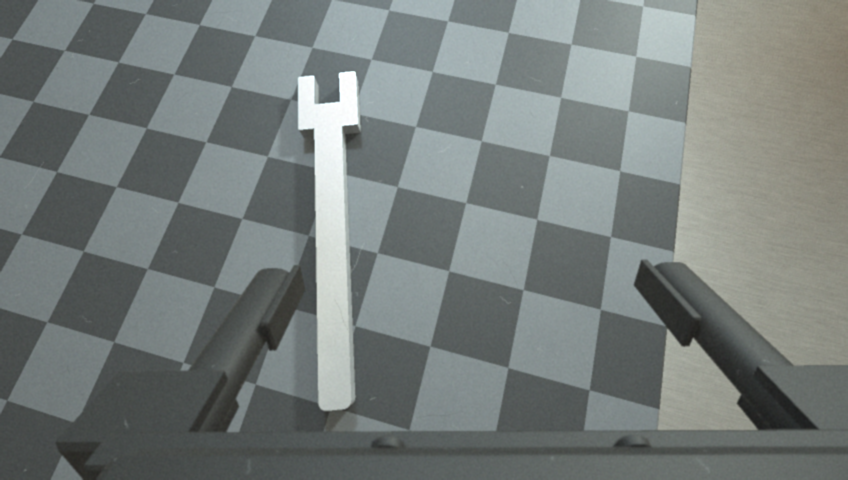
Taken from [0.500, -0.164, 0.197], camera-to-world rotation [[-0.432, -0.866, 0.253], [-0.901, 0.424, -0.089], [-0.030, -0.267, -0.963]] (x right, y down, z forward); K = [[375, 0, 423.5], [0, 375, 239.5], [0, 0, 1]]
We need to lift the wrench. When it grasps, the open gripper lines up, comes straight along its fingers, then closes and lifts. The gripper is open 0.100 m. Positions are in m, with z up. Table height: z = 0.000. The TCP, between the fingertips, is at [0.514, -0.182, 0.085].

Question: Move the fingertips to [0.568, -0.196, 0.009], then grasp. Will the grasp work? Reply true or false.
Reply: false

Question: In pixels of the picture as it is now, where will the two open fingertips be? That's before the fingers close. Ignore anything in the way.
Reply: [340, 201] and [526, 197]

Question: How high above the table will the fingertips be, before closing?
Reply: 0.009 m

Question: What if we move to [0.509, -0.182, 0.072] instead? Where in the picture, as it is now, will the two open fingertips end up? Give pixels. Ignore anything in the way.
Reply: [321, 296] and [623, 291]

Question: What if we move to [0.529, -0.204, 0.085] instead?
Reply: [352, 204] and [670, 197]

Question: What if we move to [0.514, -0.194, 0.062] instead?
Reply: [356, 273] and [632, 268]

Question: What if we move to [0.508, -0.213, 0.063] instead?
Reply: [409, 263] and [688, 259]

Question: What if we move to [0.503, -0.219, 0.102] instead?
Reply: [427, 239] and [819, 232]

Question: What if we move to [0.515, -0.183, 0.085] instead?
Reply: [305, 273] and [637, 268]
